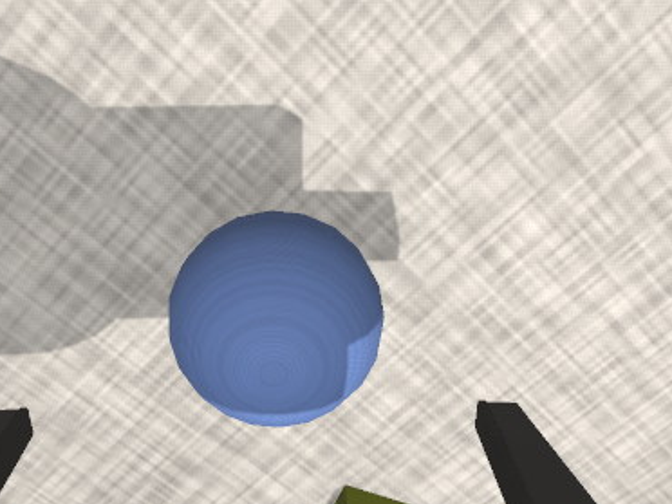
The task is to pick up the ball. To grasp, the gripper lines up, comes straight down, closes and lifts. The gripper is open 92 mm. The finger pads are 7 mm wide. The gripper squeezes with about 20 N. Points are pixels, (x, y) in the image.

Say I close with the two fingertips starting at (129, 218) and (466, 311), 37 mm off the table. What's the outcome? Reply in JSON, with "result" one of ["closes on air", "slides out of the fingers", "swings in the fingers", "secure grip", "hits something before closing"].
{"result": "slides out of the fingers"}
